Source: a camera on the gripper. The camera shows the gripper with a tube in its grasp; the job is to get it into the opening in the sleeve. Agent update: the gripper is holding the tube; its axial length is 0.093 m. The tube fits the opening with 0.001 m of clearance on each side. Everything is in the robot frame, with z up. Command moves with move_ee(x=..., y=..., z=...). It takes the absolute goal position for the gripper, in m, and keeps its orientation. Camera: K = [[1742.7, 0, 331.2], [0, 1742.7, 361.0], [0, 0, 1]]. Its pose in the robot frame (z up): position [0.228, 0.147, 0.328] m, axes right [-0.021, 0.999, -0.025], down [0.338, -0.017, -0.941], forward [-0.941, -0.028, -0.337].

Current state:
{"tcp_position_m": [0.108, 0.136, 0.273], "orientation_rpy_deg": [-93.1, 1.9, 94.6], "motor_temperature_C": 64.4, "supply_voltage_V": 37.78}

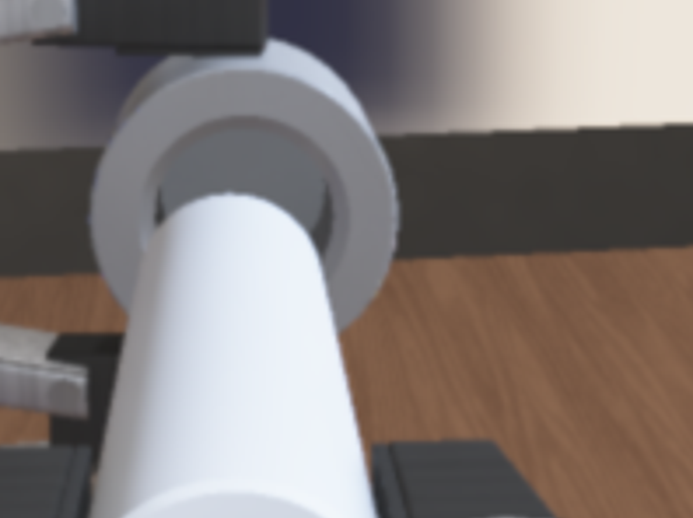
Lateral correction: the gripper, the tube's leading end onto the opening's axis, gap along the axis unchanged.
move_ee(x=0.108, y=0.138, z=0.275)
